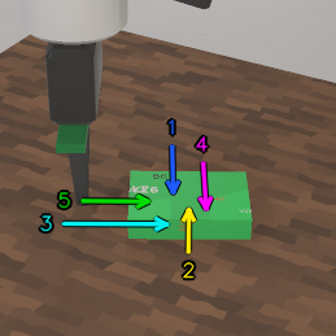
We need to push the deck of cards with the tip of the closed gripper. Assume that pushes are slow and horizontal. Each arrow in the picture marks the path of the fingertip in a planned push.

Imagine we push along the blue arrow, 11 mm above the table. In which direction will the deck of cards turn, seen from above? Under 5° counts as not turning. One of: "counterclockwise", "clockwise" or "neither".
counterclockwise
